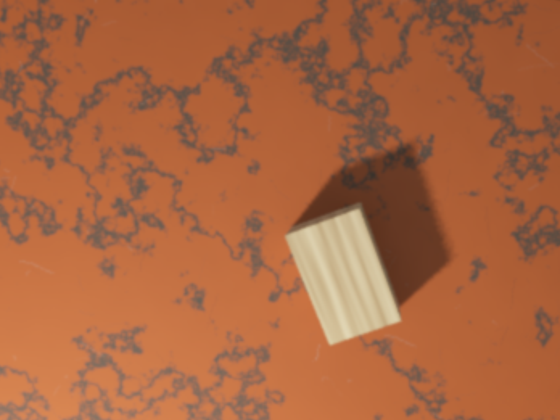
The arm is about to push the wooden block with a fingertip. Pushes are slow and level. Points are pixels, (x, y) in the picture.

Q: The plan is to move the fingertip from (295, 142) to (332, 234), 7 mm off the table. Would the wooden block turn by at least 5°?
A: No.
